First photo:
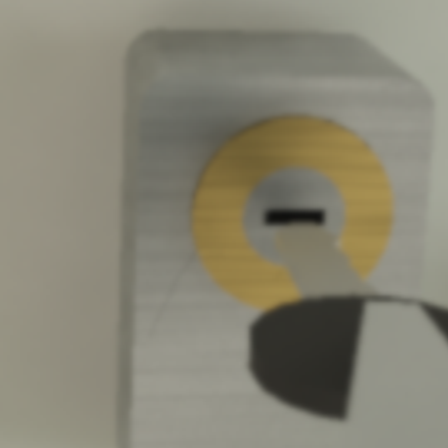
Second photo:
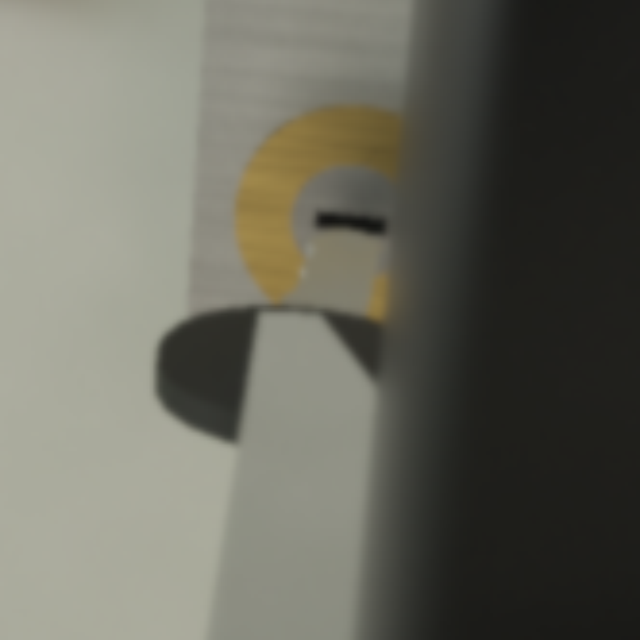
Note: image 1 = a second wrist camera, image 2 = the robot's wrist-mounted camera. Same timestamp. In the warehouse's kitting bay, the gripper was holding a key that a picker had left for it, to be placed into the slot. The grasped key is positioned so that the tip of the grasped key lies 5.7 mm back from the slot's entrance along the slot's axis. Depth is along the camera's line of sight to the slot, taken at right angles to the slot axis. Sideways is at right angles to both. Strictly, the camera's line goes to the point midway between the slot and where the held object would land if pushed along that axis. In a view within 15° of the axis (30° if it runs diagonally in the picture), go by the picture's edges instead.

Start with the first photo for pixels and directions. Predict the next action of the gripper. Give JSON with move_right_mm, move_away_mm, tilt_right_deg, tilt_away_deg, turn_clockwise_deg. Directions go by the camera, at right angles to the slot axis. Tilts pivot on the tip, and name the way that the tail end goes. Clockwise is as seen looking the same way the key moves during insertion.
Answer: {"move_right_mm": -0.1, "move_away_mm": 0.0, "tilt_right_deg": 0, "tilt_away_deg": 0, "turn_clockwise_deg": 0}
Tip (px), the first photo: (302, 230)
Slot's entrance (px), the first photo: (294, 217)
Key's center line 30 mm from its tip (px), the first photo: (352, 316)
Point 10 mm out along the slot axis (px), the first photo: (308, 241)
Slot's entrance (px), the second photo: (351, 223)
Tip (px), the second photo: (345, 238)
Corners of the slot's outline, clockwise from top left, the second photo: (315, 210), (388, 218), (387, 236), (314, 228)
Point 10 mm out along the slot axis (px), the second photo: (342, 250)
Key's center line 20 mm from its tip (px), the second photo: (326, 297)
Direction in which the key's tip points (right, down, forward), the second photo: [0.20, -0.23, 0.95]
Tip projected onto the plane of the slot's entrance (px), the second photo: (350, 223)
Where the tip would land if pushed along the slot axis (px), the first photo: (295, 217)
